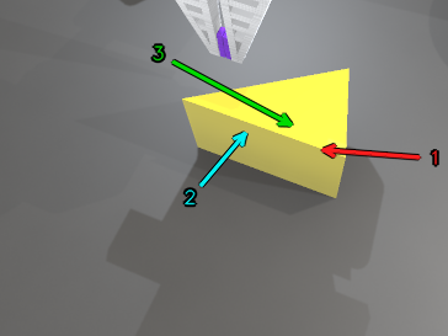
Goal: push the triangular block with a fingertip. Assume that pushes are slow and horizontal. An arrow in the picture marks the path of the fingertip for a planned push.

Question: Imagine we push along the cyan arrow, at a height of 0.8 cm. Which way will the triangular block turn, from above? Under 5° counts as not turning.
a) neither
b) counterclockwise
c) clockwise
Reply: c
